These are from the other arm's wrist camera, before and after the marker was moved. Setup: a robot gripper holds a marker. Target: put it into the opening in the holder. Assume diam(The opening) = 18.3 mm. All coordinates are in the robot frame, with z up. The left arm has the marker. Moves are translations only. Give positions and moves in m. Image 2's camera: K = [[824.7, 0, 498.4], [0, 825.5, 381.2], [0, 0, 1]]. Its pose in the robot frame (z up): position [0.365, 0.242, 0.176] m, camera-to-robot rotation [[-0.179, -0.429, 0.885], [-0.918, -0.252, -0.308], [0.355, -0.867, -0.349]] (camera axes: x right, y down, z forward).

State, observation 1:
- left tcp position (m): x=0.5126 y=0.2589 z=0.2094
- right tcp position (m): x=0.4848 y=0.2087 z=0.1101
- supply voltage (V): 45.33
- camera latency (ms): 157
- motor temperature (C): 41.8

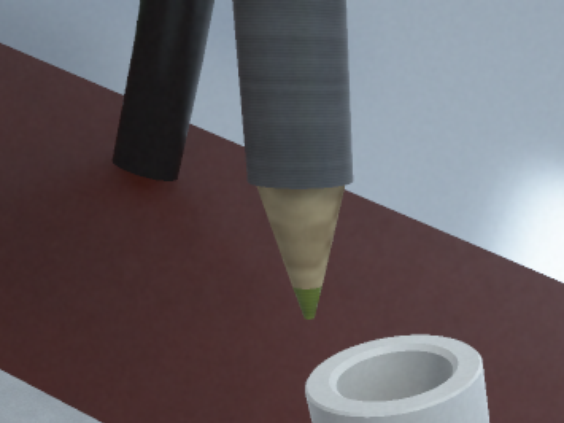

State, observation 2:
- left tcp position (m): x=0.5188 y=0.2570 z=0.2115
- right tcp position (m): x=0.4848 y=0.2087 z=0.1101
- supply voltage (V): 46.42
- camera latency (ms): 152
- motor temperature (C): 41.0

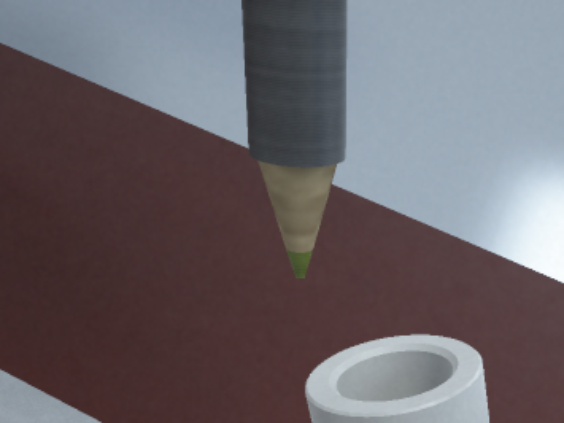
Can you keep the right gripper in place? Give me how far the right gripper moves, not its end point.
x=0.0000 y=0.0000 z=0.0000
